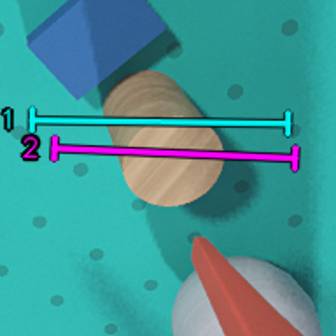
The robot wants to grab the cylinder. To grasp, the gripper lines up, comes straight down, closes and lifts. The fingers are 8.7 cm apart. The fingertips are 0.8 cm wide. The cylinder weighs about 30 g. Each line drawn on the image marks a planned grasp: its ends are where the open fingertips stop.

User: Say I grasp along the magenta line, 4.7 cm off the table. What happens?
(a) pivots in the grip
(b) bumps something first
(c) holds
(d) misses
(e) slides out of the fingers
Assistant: c
